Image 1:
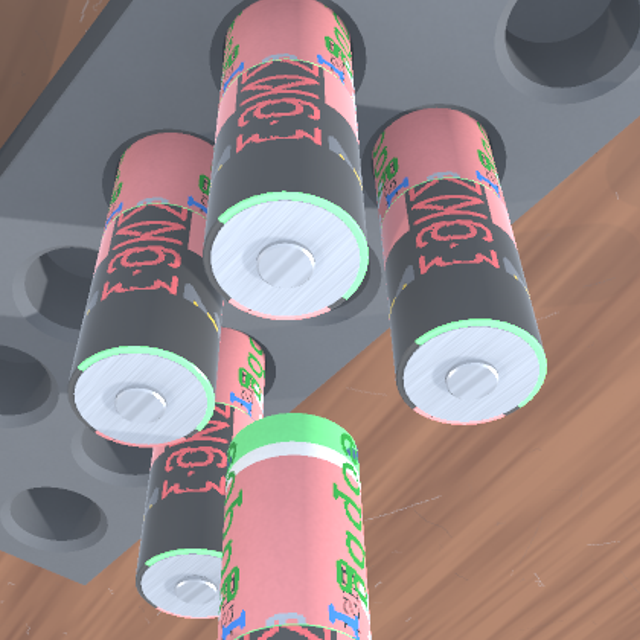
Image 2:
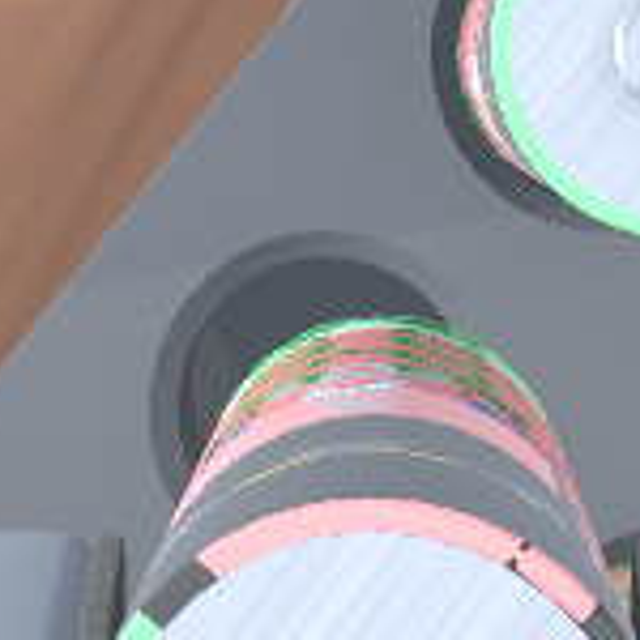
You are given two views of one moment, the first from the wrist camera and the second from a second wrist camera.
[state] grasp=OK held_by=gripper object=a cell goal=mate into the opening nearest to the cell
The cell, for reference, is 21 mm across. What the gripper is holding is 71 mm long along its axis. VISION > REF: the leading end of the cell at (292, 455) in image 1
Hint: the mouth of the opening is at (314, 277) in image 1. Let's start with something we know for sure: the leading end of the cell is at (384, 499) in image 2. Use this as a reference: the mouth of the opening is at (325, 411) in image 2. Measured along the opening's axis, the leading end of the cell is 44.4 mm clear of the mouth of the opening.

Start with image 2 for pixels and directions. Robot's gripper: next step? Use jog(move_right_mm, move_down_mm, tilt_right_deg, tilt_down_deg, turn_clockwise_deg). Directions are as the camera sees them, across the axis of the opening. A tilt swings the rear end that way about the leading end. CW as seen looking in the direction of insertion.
jog(-4.2, 0.0, 0, -1, 0)
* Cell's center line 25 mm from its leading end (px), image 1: (293, 591)
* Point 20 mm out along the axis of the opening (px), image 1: (316, 349)
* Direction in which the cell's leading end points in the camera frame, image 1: [-0.01, -0.64, 0.77]
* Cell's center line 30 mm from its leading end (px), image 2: (381, 598)
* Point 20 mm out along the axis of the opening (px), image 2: (320, 446)
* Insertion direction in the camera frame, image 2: [0.04, 0.16, 0.99]
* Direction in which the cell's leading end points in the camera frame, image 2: [0.04, 0.15, 0.99]
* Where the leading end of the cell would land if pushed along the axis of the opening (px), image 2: (382, 411)
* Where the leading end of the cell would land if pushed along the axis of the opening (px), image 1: (293, 277)
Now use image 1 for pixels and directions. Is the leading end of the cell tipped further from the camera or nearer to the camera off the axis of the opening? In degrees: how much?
Further, 1 degree
